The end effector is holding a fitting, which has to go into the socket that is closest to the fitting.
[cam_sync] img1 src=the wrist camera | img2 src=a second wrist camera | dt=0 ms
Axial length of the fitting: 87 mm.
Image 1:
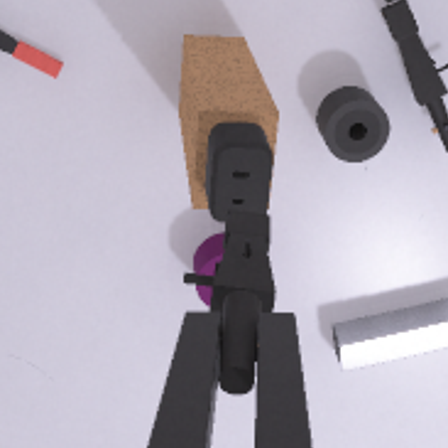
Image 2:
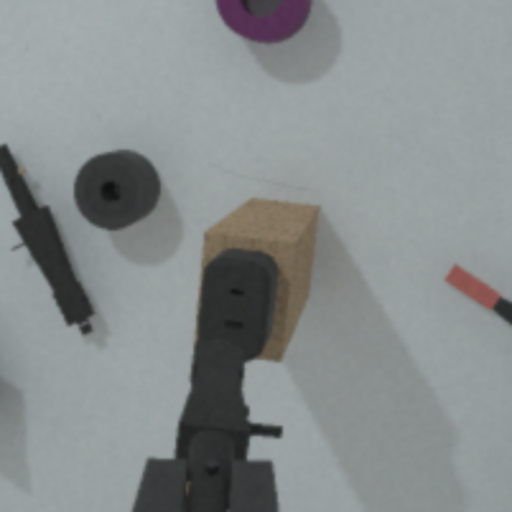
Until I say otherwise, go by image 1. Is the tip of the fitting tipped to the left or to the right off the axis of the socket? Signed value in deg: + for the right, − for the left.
7
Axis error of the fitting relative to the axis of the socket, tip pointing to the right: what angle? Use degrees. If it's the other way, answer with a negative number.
7
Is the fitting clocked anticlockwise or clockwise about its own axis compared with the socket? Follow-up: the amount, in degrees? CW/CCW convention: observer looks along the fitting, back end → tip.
Unclear from this view: probably between 11° clockwise and 22° anticlockwise. A closer look or another angle would help.
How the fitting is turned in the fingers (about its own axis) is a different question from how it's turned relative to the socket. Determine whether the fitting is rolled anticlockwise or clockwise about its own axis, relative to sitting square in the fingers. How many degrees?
Hard to tell from this view: probably between 15° clockwise and 18° anticlockwise. A closer look or another angle would help.
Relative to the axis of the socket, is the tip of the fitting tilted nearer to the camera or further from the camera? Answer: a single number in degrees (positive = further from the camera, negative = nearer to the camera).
9
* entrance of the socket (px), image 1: (240, 175)
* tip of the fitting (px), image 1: (248, 213)
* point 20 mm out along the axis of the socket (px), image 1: (248, 204)
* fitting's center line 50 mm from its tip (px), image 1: (242, 293)
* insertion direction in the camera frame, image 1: [-0.13, -0.38, 0.92]
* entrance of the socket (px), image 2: (233, 325)
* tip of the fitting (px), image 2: (219, 343)
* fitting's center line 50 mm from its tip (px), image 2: (213, 433)
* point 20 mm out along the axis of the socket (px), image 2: (220, 343)
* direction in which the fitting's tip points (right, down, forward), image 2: [0.03, -0.28, 0.96]
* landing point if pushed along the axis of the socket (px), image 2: (235, 321)
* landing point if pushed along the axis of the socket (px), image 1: (238, 178)
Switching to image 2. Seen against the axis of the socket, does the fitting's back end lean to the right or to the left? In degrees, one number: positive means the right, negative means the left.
9
